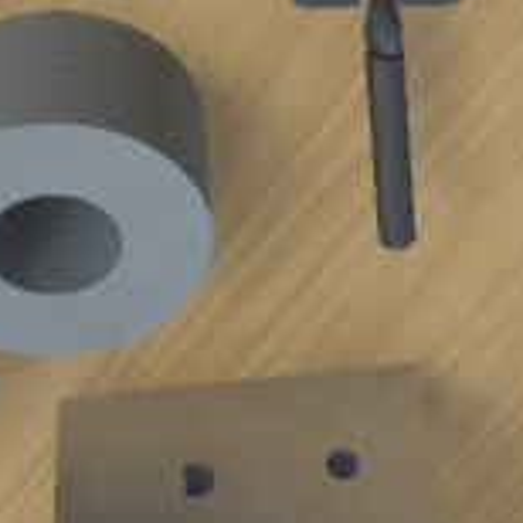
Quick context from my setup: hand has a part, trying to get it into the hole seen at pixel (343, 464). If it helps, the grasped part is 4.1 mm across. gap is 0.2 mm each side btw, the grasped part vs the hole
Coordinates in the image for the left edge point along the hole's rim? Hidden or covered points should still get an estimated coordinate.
(325, 464)

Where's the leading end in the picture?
(397, 242)

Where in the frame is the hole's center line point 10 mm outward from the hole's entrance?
(342, 410)

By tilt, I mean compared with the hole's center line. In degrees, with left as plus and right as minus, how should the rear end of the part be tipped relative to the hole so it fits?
-4°

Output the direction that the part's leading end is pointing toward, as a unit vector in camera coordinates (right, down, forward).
[0.06, 0.91, 0.41]

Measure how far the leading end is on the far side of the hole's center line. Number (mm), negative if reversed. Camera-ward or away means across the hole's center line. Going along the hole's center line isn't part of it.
+0.5

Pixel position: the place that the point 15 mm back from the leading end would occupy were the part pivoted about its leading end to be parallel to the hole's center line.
(398, 138)

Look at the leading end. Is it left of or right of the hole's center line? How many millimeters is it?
6.3 mm right

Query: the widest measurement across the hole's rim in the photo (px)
36

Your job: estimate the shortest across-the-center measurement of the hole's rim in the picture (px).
29

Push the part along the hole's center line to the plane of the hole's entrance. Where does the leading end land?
(394, 460)

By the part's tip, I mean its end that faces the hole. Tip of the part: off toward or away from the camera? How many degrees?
Toward, 11°

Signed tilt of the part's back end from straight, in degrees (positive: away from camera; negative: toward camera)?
+11°
